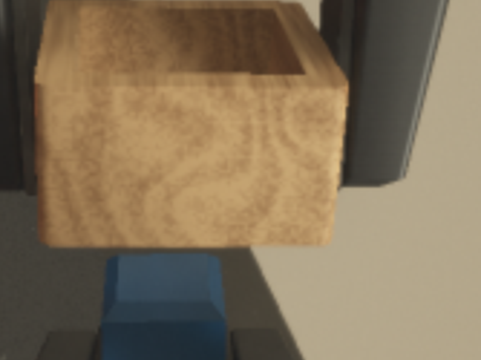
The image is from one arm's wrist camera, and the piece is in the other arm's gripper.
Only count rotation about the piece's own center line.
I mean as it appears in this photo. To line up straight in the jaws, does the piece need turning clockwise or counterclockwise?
Clockwise

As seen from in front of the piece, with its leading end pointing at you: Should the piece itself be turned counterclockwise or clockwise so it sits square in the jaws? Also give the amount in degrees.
Counterclockwise, 2°
